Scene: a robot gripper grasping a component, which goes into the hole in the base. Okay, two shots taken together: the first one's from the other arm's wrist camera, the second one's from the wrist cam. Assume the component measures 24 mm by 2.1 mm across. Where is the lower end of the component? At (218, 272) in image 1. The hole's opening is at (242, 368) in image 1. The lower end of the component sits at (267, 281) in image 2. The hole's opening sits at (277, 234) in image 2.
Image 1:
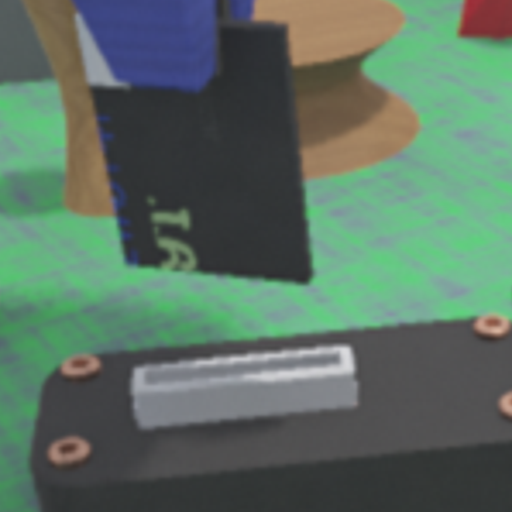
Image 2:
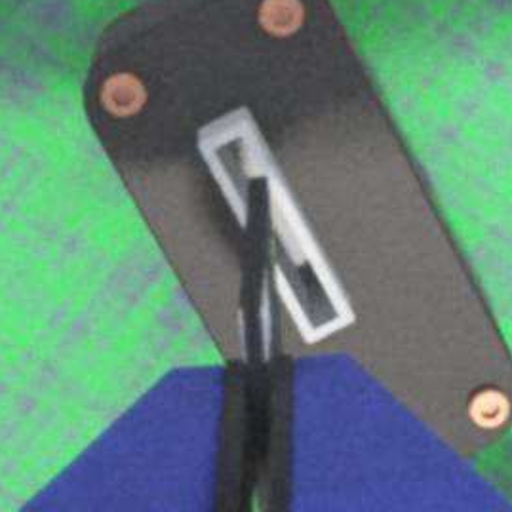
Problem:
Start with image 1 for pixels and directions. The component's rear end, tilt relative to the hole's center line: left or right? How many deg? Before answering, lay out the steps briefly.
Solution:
Leading end at (218, 272)
20 mm back along its center line: (195, 120)
If it were straight, that would be at (197, 116)
The difference has a component of 2.0 px left
At about 8.85 px/mm, that's 2.0 / 8.85 = 0.2 mm
Its rear end leans asin(0.2 / 20) = 1° that way, so its leading end points right
Final answer: left, 1 degree
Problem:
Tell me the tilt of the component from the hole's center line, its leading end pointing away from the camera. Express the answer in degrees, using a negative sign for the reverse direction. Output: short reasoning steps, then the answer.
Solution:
Leading end at (218, 272)
20 mm back along its center line: (195, 120)
If it were straight, that would be at (197, 116)
The difference has a component of 3.6 px closer to the camera
At about 3.25 px/mm, that's 3.6 / 3.25 = 1.1 mm
Its rear end leans asin(1.1 / 20) = 3° that way, so its leading end points farther from the camera
Final answer: 3
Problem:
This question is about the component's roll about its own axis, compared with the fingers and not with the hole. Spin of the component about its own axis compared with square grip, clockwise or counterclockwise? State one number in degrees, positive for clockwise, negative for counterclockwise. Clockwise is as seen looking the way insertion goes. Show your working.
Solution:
Across its leading end, its midline runs from (128, 262) to (311, 282)
Square in the fingers, that would run from (128, 262) to (311, 282)
So it's rolled about 0°
Final answer: 0
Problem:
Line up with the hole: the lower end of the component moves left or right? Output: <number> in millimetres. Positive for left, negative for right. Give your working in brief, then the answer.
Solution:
Leading end at (218, 272), hole at (242, 368)
Gap along the axis ≈ 14.8 mm
Pushed straight in, it lands at (233, 374)
Its miss has a component of 10.5 px left
Scale that way ≈ 7.83 px/mm
Offset = 10.5 / 7.83 = 1.3 mm
Final answer: -1.3
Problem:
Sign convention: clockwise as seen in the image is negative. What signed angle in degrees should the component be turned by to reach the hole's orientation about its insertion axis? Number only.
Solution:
22
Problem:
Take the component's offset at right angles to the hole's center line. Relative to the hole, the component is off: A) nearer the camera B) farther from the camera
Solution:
A
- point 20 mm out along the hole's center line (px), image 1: (224, 227)
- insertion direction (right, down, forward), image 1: [0.03, 0.82, 0.57]
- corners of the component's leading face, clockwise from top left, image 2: (248, 176), (268, 175), (286, 383), (267, 384)
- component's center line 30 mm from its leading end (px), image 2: (263, 424)
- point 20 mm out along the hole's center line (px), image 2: (287, 305)
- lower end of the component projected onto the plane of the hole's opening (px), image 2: (262, 231)
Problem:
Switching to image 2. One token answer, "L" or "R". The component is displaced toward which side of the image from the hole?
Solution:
L
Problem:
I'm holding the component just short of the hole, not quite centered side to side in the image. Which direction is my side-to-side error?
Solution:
Leftward.
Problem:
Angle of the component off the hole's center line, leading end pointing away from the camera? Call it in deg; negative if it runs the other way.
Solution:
-1
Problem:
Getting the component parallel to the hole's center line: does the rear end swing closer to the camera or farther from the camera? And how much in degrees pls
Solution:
closer, 1 degree
